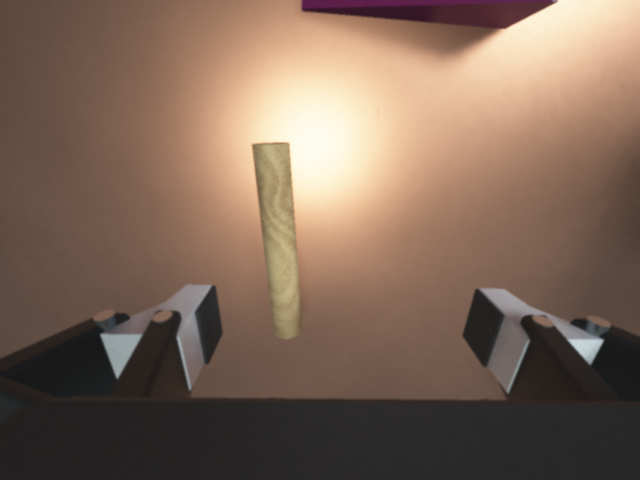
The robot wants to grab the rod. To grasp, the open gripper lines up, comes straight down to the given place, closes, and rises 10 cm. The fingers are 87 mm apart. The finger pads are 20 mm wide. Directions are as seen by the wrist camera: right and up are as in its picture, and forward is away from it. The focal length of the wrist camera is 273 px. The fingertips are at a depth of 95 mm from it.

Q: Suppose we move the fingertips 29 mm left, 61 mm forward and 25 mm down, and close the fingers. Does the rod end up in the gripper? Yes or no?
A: Yes

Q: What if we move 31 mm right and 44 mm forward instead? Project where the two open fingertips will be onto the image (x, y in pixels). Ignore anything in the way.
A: [312, 287] and [482, 290]
